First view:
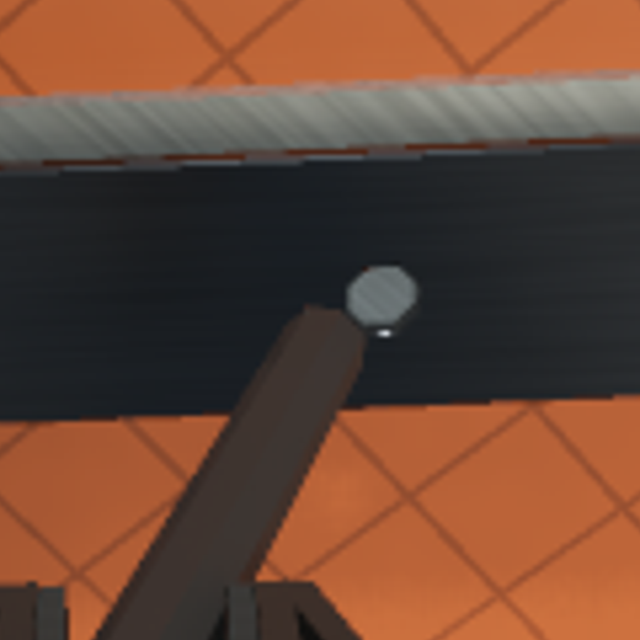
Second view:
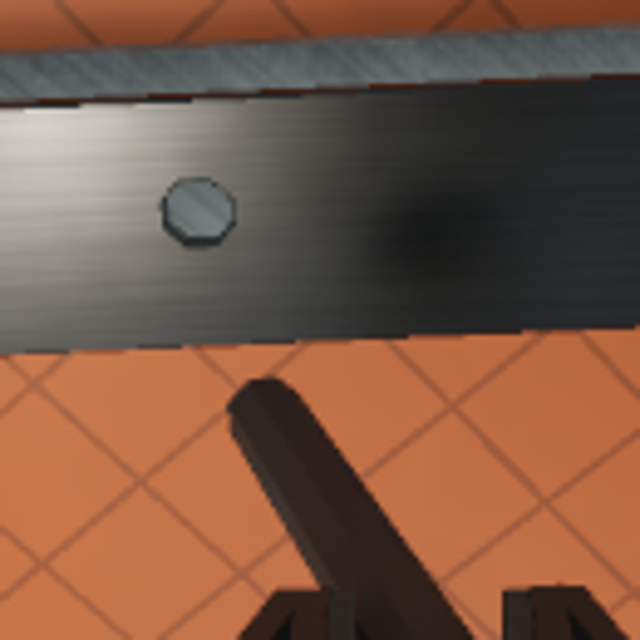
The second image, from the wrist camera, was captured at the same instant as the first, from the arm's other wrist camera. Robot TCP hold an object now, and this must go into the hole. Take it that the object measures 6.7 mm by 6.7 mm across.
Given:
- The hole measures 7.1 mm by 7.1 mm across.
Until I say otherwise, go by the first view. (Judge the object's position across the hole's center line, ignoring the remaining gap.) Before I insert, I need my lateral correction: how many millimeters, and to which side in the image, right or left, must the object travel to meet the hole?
6 mm, right
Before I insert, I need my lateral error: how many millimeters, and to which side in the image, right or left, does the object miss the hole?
6 mm, left
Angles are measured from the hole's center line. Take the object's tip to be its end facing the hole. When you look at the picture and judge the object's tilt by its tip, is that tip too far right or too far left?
The tip is too far right.
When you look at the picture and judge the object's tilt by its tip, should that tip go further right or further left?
The tip should go further left.
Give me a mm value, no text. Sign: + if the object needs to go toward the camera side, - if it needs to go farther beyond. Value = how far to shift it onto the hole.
-12
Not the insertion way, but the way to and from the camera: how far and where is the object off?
12 mm too close to the camera
